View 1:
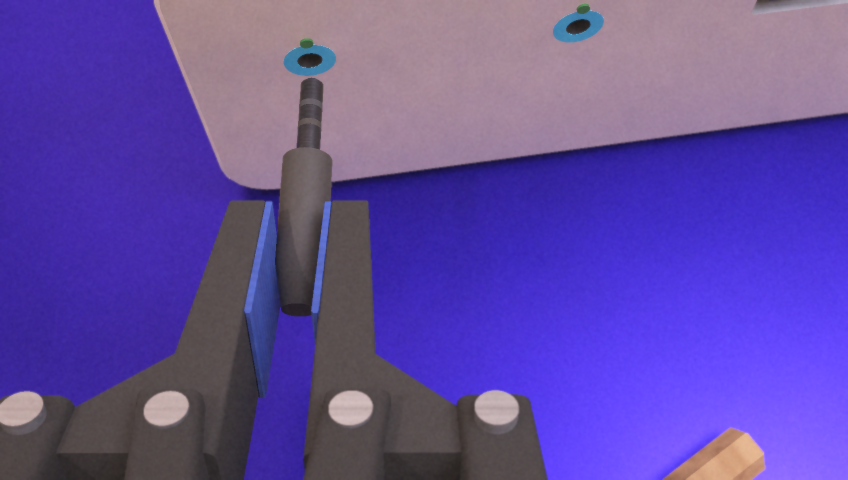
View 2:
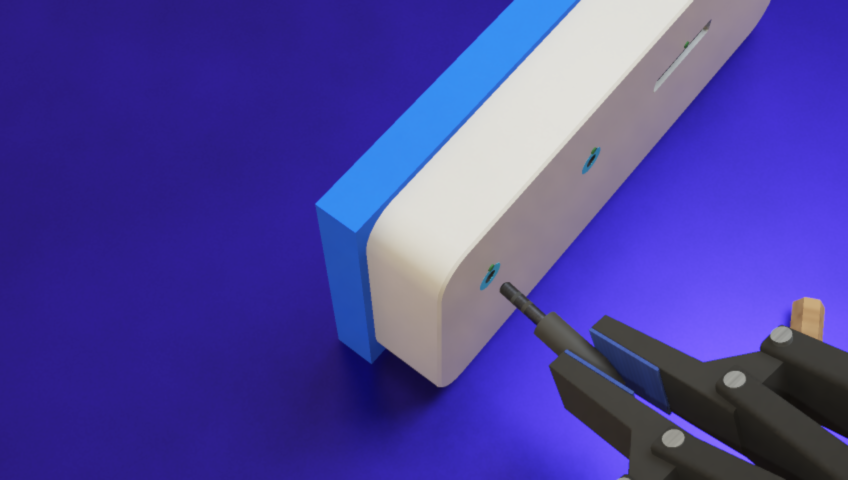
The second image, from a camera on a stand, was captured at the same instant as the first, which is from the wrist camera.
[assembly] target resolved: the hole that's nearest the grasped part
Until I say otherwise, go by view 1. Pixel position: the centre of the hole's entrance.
(309, 60)
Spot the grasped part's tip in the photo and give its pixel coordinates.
(312, 82)
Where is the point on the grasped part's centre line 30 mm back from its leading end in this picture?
(301, 258)
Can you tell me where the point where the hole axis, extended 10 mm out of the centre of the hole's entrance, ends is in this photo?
(316, 115)
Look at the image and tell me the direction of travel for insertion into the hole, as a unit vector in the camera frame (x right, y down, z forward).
[-0.15, -0.91, 0.40]
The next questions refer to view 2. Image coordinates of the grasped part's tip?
(503, 286)
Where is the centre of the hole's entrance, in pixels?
(490, 276)
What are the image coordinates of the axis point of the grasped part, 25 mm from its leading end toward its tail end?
(578, 353)
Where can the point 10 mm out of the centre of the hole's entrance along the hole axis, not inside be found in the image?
(523, 299)
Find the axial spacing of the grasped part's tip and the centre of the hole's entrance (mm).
4.1 mm
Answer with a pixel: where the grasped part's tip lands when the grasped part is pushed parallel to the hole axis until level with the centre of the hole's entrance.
(489, 276)
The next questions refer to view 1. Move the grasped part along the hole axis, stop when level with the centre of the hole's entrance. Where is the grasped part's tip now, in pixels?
(309, 60)
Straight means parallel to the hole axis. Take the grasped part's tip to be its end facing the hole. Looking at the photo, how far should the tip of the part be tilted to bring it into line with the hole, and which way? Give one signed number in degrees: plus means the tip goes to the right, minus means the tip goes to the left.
-9°
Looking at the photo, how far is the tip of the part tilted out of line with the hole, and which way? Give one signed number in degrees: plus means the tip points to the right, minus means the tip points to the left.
9°
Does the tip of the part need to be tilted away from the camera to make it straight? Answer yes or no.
no
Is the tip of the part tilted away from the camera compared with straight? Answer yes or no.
yes
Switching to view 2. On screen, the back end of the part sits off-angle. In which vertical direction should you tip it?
Up
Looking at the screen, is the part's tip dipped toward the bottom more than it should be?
No
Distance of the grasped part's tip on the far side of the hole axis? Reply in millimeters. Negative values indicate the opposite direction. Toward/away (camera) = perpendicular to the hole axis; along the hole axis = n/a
0.0
